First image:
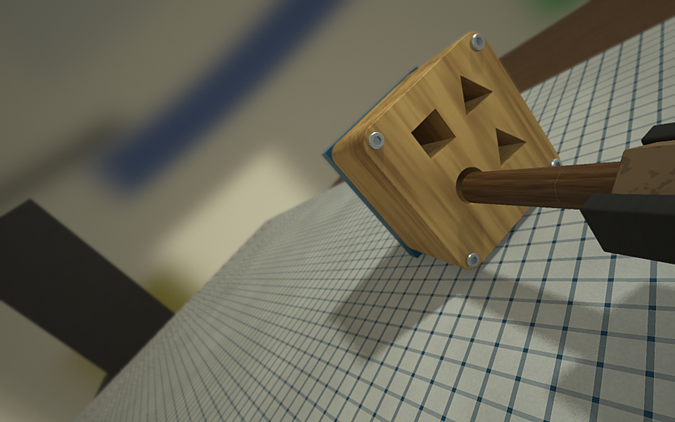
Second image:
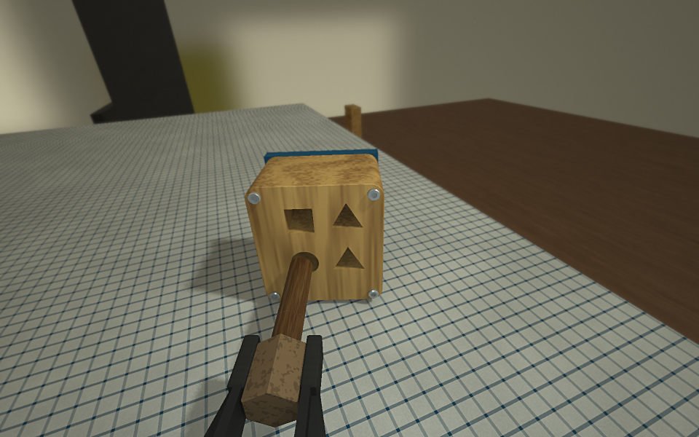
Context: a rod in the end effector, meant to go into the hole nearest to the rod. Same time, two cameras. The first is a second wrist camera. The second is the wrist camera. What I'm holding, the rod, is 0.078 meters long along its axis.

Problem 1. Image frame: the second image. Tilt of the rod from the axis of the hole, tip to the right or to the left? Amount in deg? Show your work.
Tip at (301, 266)
50 mm back along its center line: (285, 341)
If it were straight, that would be at (284, 341)
The difference has a component of 0.7 px to the right
At about 2.41 px/mm, that's 0.7 / 2.41 = 0.3 mm
Its back end leans asin(0.3 / 50) = 0° that way
Final answer: 0°

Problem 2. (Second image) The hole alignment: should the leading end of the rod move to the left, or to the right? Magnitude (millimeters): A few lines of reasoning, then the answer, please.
Tip at (301, 266), hole at (305, 263)
Gap along the axis ≈ 3.2 mm
Pushed straight in, it lands at (302, 262)
Its miss has a component of 2.9 px to the left
Scale that way ≈ 1.77 px/mm
Offset = 2.9 / 1.77 = 1.6 mm
Final answer: Right, 1.6 mm
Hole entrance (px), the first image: (471, 185)
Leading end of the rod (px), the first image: (474, 187)
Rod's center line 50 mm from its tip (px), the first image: (617, 186)
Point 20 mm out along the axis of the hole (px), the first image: (511, 185)
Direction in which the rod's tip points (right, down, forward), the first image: [-0.28, -0.07, 0.96]
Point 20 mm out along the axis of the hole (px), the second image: (300, 287)
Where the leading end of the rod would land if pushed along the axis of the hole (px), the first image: (468, 187)
